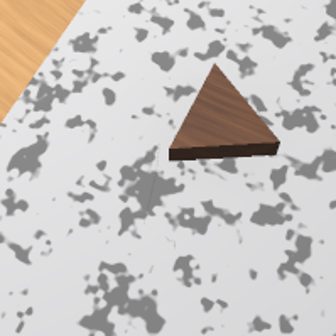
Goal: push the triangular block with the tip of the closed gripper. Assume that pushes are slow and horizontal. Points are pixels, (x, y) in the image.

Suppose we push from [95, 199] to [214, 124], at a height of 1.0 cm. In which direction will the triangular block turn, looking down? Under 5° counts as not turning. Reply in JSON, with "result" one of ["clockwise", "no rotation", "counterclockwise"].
{"result": "no rotation"}
